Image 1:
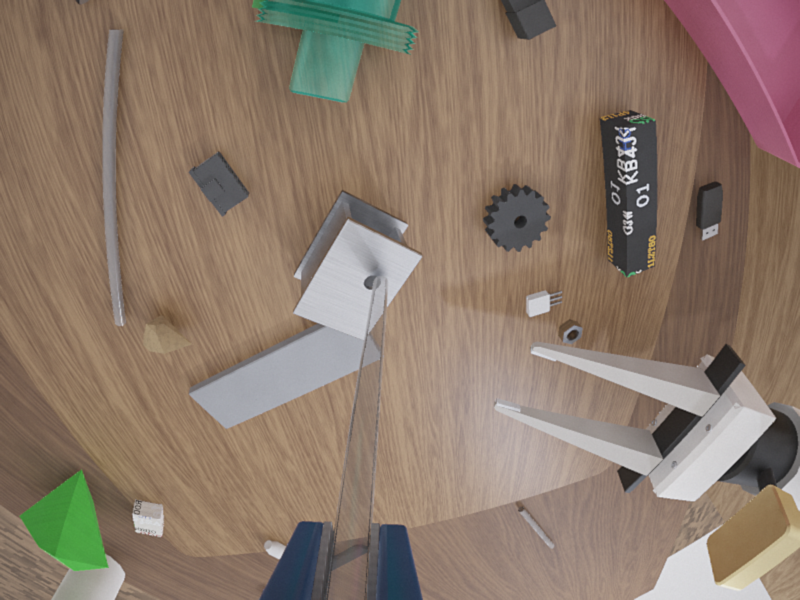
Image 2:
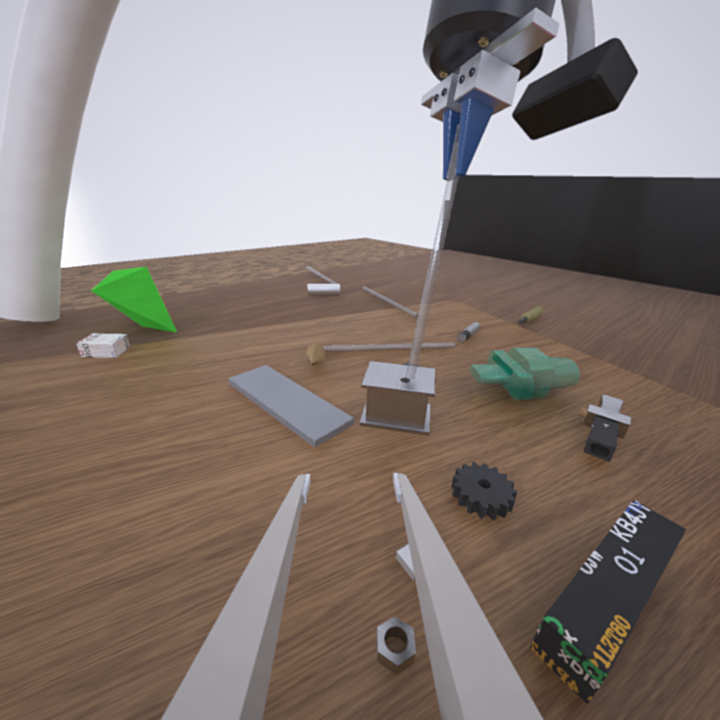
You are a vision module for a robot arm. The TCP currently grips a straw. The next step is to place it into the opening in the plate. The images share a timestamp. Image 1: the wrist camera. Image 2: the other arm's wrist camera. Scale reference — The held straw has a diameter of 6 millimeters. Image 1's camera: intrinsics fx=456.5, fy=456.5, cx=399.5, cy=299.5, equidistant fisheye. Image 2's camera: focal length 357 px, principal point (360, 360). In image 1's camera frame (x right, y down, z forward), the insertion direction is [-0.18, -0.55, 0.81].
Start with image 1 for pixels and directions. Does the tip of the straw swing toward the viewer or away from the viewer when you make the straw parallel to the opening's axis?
toward
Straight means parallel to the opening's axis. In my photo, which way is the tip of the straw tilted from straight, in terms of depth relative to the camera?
Away from the camera
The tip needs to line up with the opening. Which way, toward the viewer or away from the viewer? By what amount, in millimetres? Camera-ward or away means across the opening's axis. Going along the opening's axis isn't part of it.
0.8 mm away
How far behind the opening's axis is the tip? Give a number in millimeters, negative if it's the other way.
-0.8
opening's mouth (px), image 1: (372, 282)
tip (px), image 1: (381, 283)
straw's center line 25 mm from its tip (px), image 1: (378, 306)
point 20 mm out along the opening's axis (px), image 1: (379, 311)
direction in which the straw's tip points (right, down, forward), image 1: [0.00, -0.36, 0.93]
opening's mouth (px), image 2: (405, 380)
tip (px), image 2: (409, 377)
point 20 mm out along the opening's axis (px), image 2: (408, 352)
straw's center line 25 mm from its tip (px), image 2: (417, 340)
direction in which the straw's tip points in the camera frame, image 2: [-0.18, 0.96, 0.20]
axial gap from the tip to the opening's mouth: 3.3 mm
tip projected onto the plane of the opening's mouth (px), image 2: (409, 382)
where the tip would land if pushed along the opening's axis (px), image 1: (379, 279)
